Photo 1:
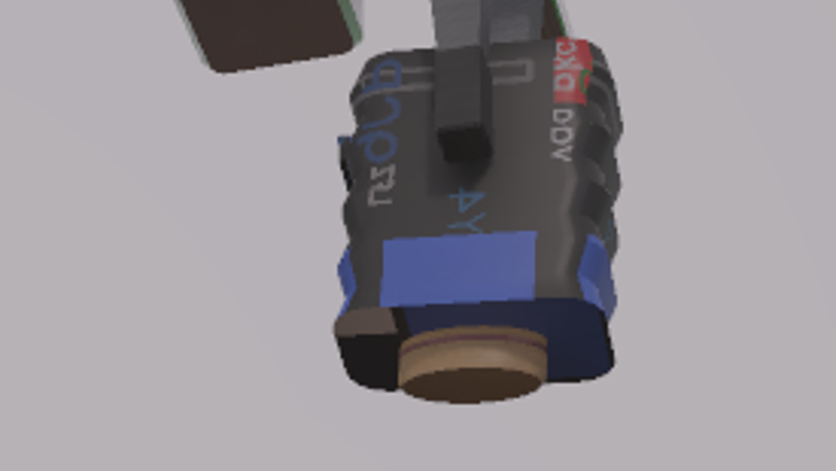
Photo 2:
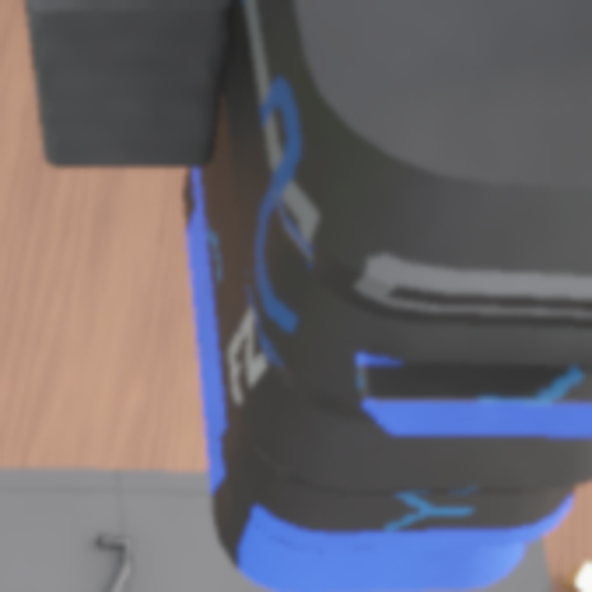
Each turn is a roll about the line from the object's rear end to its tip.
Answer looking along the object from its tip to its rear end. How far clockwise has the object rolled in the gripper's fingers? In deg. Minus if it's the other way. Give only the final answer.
3.6

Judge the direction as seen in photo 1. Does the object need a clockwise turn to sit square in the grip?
No

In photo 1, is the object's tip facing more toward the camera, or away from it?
Toward

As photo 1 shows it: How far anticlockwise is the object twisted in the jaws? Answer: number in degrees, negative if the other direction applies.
-3.6

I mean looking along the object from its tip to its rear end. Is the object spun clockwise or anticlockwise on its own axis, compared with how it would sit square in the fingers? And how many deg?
Clockwise, 3.6°
